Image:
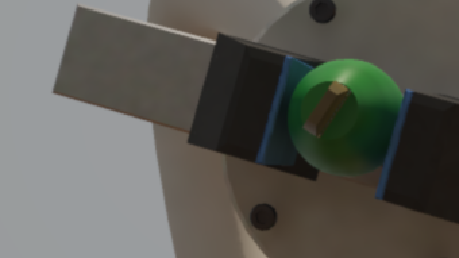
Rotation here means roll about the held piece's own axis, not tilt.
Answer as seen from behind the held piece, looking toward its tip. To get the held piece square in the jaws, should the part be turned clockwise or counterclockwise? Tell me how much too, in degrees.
Clockwise, 18°
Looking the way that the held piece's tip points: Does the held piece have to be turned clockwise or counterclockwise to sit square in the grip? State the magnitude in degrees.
Clockwise, 18°
